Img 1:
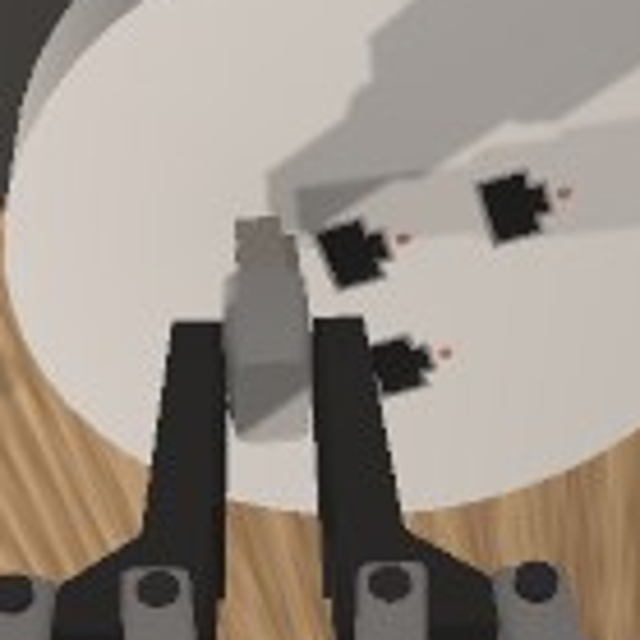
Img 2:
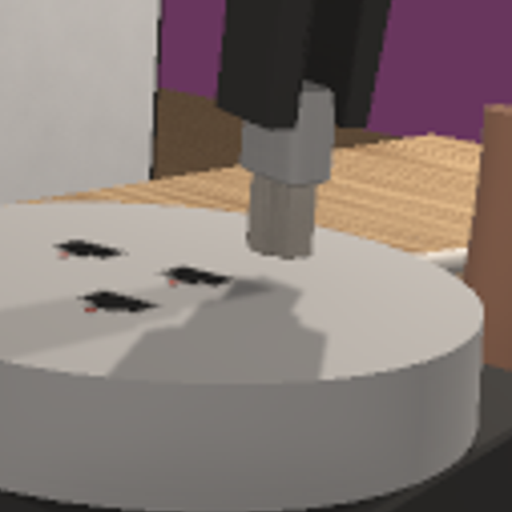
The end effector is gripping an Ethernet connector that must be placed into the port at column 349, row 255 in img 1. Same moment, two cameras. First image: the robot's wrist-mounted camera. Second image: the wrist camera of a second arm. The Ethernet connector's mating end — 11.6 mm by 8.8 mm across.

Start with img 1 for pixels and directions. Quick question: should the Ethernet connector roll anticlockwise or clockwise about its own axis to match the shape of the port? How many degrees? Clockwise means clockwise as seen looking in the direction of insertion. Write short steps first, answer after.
Across its tip, its midline runs from [228, 250] to [288, 247]
Matched to the port, that would run from [230, 257] to [286, 239]
So it's rolled about 19° clockwise
Final answer: Anticlockwise, 19°
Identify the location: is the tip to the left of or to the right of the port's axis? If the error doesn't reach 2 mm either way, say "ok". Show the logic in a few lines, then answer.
Tip at [258, 248], port at [349, 255]
Gap along the axis ≈ 5.3 mm
Pushed straight in, it lands at [256, 225]
Its miss has a component of 88.9 px to the left
Scale that way ≈ 6.65 px/mm
Offset = 88.9 / 6.65 = 13.4 mm
Final answer: Left
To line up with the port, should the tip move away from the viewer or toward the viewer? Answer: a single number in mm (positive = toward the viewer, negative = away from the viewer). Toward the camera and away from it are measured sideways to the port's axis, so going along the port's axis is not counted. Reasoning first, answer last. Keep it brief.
Img 1: tip at [258, 248], port at [349, 255]
Img 2: tip at [278, 250], port at [198, 276]
Let g be the gap along the axis, d the offset away from img 1's camera, and s the offset to the right in img 1
s ≈ -13.4 mm
In img 1 it looks -2.8 mm out along the axis: 0.66 g + 0.75 d + 0.04 s = -2.8
In img 2 it looks 6.1 mm out along the axis: 0.97 g + 0.19 d - 0.18 s = 6.1
Solving: g = 5.3 mm, d = -7.7 mm
Final answer: -7.7
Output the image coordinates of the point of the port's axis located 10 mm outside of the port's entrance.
[355, 299]
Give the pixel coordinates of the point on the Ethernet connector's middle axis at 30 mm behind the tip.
[270, 389]
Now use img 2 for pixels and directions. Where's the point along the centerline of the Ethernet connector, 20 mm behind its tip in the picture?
[286, 148]
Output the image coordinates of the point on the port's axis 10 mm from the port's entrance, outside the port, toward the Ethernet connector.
[201, 224]
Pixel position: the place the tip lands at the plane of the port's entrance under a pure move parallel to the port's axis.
[276, 277]
